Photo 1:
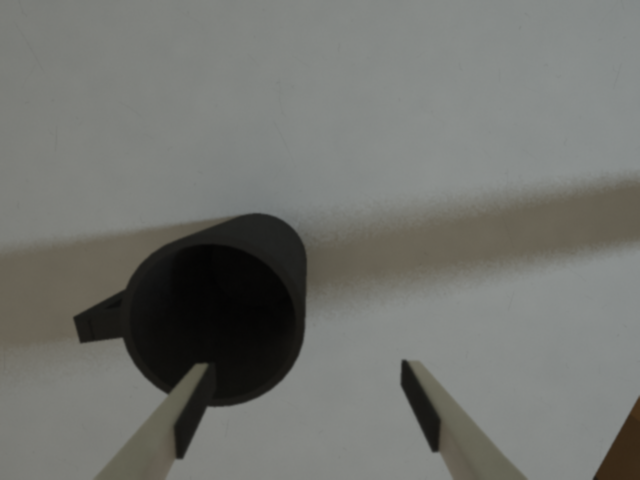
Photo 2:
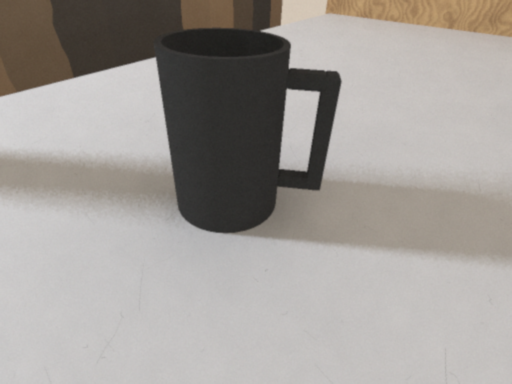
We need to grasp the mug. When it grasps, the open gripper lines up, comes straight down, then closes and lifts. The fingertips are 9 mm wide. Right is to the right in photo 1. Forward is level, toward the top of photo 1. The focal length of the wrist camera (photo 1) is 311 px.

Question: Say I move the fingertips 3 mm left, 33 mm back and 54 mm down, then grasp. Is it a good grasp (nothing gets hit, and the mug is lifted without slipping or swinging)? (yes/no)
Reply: no

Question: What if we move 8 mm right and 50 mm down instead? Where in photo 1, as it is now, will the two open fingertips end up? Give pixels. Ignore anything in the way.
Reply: (264, 312) and (386, 311)

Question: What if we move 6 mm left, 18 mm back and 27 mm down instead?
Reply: (223, 376) and (365, 374)
